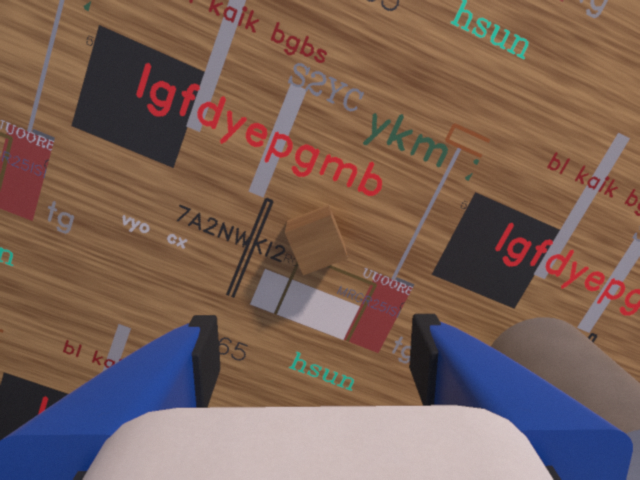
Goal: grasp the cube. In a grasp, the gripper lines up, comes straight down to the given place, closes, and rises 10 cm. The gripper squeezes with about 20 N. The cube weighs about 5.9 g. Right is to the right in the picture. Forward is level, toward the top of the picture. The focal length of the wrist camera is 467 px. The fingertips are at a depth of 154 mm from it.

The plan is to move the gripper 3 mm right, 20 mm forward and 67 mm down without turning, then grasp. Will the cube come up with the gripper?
Yes

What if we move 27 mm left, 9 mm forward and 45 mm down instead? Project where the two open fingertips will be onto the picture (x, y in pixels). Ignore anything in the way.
(172, 269) and (324, 269)

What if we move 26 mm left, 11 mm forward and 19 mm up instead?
(109, 342) and (333, 341)
